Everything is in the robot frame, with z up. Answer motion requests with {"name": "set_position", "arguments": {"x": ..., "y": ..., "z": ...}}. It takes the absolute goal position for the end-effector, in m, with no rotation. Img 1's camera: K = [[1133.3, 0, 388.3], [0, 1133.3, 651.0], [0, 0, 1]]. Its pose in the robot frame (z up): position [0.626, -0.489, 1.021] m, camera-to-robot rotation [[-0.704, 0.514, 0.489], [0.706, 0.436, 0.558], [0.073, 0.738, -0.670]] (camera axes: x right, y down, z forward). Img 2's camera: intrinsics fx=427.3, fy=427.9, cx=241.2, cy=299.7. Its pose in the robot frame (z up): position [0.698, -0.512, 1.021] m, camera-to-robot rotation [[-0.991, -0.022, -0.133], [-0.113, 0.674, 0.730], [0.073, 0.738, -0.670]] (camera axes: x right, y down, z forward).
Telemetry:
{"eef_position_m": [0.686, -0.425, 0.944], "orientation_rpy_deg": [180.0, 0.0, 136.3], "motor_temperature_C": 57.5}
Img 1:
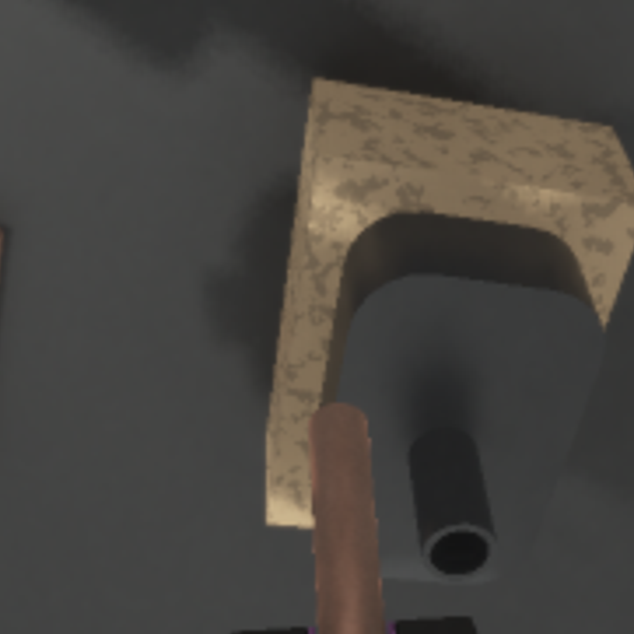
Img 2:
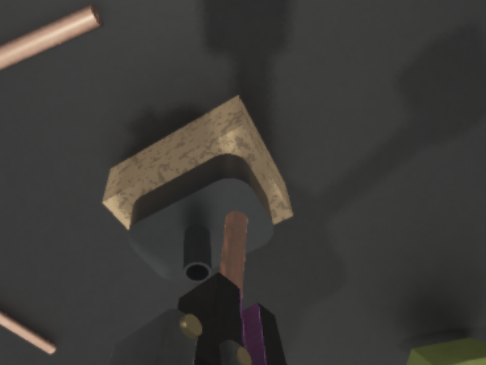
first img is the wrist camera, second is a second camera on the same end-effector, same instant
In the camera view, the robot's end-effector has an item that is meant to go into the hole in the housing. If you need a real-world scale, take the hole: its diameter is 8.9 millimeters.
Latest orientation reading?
[180.0, 0.0, 136.3]

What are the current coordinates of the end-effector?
[0.686, -0.425, 0.944]
